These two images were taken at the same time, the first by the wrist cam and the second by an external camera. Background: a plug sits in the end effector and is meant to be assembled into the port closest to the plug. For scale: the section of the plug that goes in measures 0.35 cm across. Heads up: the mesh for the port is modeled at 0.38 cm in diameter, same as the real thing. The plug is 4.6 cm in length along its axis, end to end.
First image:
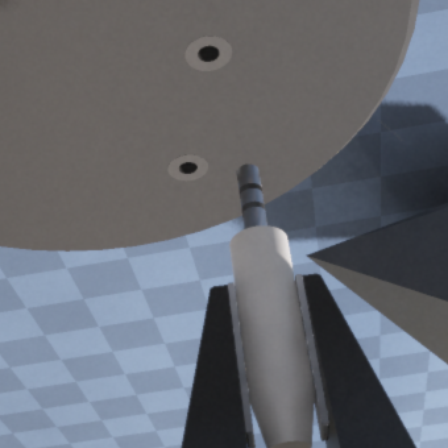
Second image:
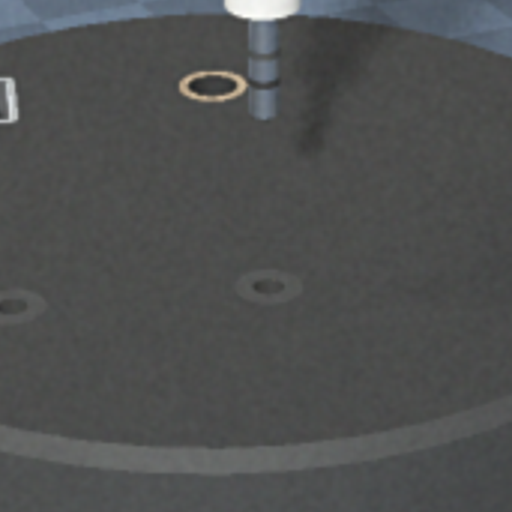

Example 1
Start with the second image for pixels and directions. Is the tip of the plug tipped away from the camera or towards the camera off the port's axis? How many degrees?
0 degrees

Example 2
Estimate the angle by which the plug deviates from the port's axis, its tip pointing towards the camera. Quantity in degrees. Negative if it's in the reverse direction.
0

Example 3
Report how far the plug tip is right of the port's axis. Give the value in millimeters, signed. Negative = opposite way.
-0.3

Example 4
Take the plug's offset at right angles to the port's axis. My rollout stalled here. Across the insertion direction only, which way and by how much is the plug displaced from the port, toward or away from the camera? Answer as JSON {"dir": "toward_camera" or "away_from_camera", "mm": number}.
{"dir": "toward_camera", "mm": 4.0}

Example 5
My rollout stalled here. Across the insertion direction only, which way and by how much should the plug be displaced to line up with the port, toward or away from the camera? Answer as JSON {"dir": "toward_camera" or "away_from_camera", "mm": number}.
{"dir": "away_from_camera", "mm": 4.0}
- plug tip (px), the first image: [247, 168]
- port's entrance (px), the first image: [208, 53]
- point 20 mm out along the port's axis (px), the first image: [220, 142]
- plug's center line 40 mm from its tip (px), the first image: [283, 407]
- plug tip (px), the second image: [264, 116]
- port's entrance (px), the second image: [268, 286]
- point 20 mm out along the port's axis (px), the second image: [267, 137]
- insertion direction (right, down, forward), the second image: [0.00, 0.89, 0.45]
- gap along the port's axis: 24.7 mm
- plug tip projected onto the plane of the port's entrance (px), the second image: [266, 303]
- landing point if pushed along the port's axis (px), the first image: [230, 58]
